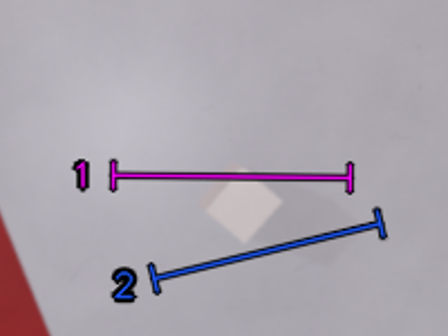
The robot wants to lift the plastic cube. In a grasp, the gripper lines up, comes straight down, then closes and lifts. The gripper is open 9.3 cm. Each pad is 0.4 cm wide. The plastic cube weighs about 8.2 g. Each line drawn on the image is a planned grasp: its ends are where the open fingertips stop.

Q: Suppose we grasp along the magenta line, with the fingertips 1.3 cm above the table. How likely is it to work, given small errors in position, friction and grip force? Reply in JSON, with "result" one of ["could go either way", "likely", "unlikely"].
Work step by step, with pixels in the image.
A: Open fingertips: [113, 175] and [350, 177]
Way in: clear.
The fingers overlap it by 0.8 cm from their tips.
They only catch its edge, so the first finger pushes it aside.
Answer: {"result": "unlikely"}
